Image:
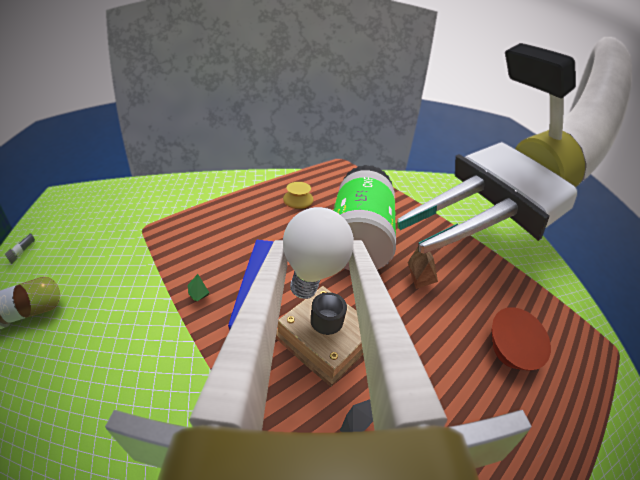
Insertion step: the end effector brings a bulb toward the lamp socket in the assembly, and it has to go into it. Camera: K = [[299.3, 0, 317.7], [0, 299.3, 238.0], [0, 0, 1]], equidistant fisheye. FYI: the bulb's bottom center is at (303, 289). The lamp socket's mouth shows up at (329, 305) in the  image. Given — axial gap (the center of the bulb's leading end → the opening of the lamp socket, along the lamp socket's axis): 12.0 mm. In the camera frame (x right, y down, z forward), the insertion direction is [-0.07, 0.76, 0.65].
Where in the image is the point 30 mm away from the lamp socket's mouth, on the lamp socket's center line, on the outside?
(336, 267)
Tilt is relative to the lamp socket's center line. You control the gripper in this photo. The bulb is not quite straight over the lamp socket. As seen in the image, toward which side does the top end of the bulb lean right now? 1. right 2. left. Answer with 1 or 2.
1
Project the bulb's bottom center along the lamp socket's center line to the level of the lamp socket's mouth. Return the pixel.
(302, 303)
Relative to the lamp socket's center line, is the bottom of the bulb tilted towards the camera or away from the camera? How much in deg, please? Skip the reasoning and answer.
1° towards
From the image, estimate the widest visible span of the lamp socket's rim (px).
27
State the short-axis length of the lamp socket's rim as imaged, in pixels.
21
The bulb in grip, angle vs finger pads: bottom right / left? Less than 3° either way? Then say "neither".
Left
